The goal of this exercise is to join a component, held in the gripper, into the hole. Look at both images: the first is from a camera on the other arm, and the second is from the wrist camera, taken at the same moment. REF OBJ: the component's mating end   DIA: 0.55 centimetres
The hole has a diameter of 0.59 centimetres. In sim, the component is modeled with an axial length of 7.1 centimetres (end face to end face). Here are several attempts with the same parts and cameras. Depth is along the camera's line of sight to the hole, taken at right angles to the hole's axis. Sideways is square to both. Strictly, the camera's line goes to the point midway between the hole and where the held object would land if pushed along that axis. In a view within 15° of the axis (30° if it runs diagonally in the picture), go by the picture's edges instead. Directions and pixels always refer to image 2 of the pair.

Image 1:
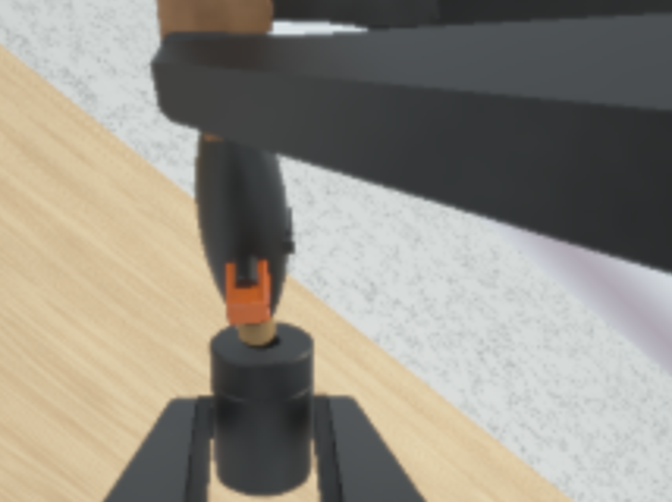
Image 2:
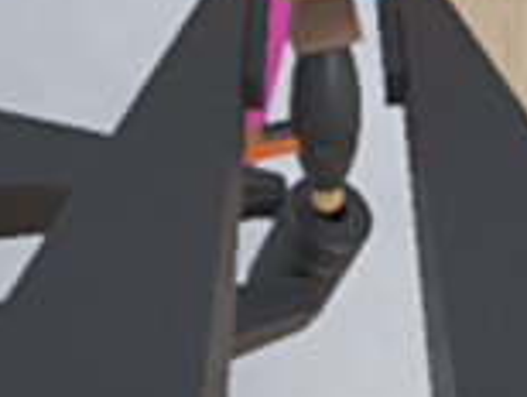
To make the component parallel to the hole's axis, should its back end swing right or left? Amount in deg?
19° right

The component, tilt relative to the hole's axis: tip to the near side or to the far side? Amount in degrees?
10° to the far side

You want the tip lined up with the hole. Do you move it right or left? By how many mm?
1.8 mm right

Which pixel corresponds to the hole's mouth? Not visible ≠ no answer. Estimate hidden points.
x=331, y=209

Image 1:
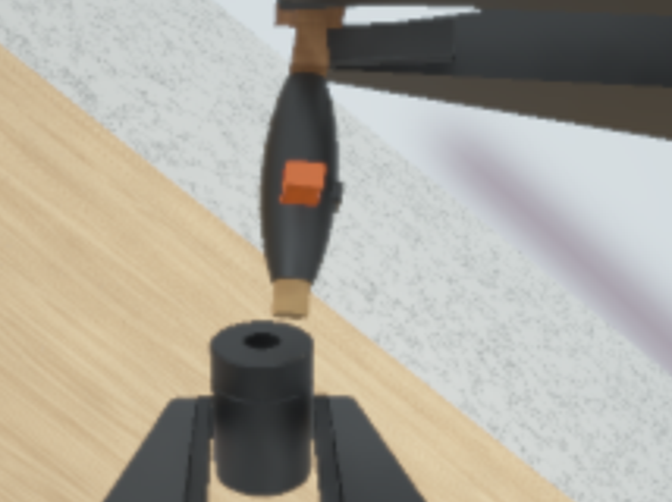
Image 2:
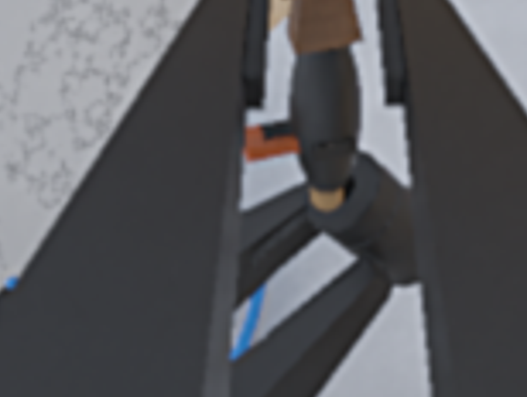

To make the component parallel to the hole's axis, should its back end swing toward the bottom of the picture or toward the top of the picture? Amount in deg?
29° down

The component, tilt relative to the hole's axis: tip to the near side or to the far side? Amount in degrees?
20° to the far side

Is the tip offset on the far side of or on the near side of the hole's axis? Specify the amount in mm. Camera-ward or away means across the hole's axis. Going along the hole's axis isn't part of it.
3.4 mm to the near side

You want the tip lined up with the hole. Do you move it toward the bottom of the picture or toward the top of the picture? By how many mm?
2.8 mm up

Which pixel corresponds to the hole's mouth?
x=341, y=188

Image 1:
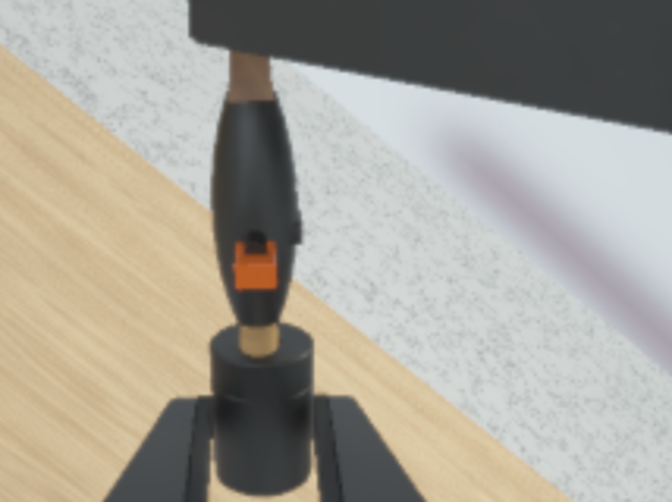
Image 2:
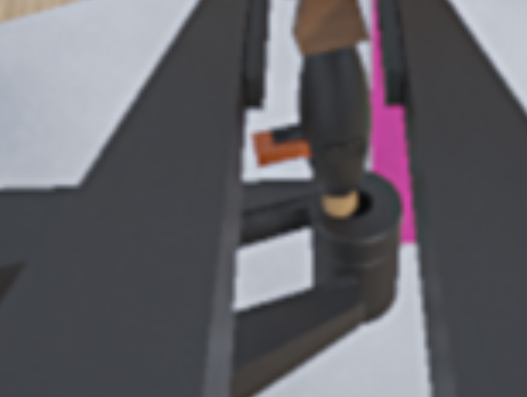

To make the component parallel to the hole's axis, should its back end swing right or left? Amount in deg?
2° right

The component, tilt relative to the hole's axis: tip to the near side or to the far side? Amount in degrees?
0°

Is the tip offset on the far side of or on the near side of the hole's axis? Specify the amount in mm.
0.4 mm to the near side

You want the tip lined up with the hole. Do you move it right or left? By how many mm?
2.9 mm right

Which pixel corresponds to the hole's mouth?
x=356, y=202

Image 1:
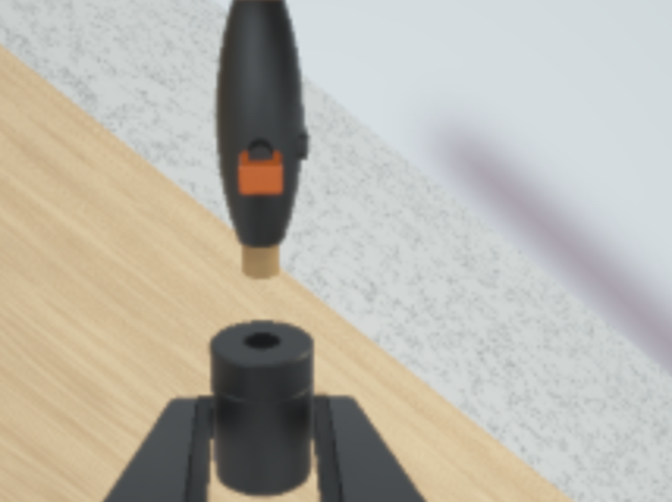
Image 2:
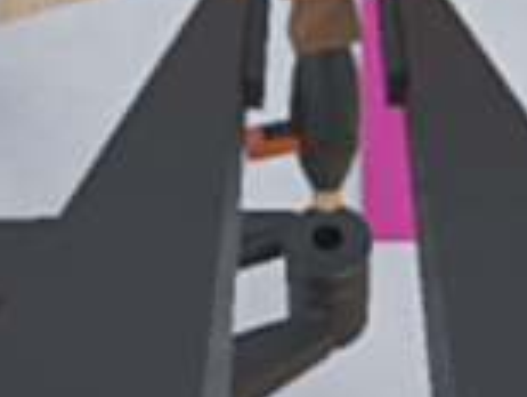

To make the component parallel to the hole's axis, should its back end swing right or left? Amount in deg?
0°

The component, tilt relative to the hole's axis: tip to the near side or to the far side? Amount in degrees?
0°

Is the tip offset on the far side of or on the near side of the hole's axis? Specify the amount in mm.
0.0 mm

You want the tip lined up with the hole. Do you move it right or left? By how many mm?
0.0 mm

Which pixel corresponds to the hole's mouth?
x=327, y=237

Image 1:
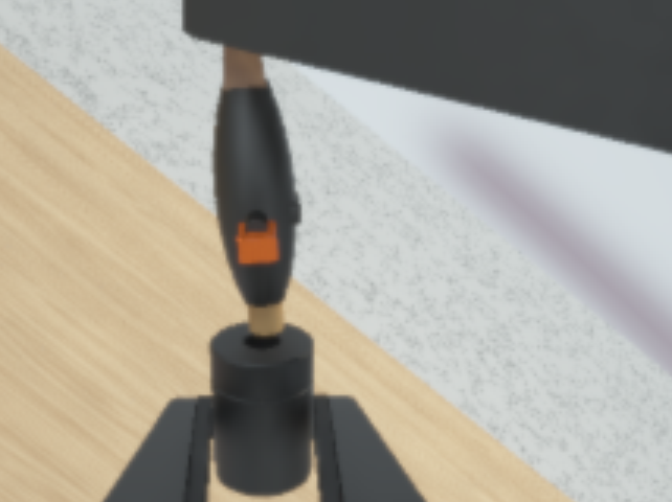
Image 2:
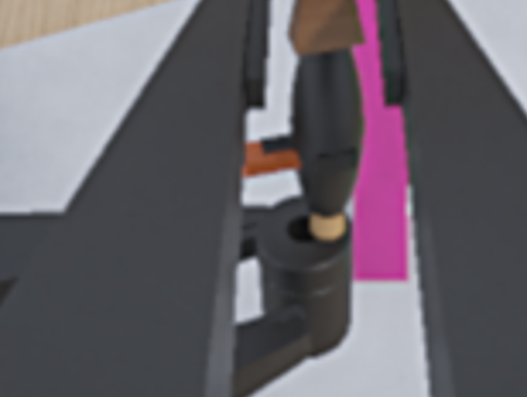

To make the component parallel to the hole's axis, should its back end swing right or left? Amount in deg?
0°

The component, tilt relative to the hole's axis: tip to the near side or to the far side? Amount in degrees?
4° to the near side

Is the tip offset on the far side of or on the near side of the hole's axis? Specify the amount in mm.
0.0 mm

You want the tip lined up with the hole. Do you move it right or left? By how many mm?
3.9 mm left

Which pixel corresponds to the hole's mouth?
x=304, y=229
